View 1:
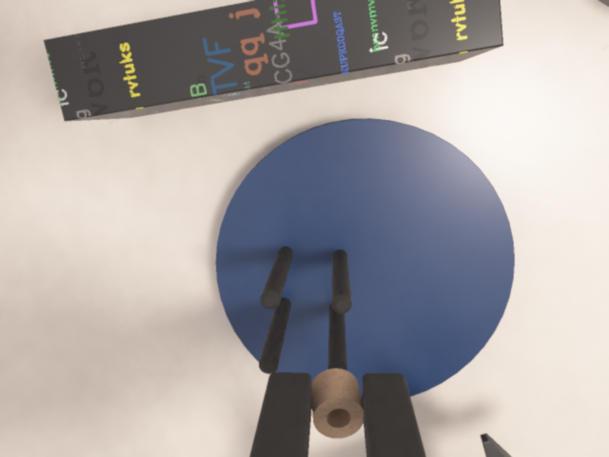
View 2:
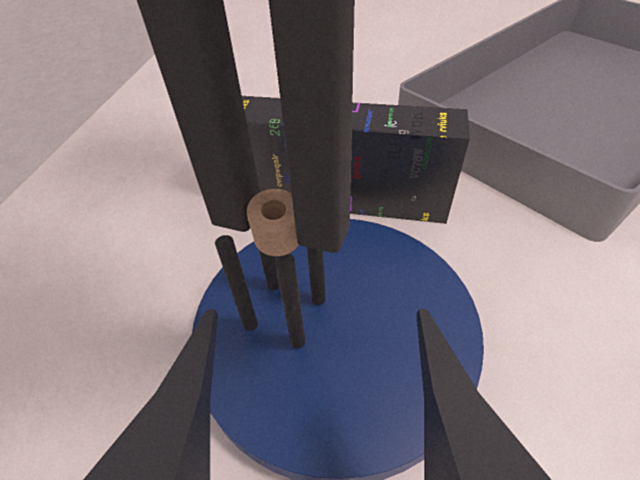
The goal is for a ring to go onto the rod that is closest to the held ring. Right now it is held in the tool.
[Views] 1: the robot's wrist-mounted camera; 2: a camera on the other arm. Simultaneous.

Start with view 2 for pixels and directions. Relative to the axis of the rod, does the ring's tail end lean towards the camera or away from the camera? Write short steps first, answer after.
If it were straight, the ring would be seen about 43° from end-on
It's seen about 33° from end-on
Its tail end leans 43 - 33 = 10° towards the camera, so its leading end points away from the camera
=> towards

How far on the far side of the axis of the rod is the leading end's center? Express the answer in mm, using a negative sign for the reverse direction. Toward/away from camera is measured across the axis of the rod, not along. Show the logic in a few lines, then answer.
View 2: leading end at (277, 235), rod at (284, 257)
View 1: leading end at (334, 387), rod at (337, 371)
Let g be the gap along the axis, d the offset away from view 2's camera, and s the offset to the right in view 2
s ≈ -0.9 mm
In view 2 it looks 7.2 mm out along the axis: 0.65 g + 0.76 d = 7.2
In view 1 it looks 5.0 mm out along the axis: 0.48 g - 0.77 d - 0.43 s = 5.0
Solving: g = 10.5 mm, d = 0.5 mm
=> 0.5
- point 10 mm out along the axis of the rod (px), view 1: (337, 387)
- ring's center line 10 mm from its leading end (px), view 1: (337, 409)
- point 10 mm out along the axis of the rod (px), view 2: (281, 237)
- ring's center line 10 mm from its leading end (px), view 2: (274, 217)
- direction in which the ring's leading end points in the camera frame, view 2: [0.01, 0.52, 0.86]
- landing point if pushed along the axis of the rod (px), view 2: (281, 256)
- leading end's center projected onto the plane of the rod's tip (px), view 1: (334, 371)

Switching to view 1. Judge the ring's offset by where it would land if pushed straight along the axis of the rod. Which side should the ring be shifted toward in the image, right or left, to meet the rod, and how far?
Right, 1.1 mm

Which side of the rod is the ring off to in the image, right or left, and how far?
Left, 1.1 mm

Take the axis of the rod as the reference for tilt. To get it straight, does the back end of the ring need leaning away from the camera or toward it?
Toward the camera
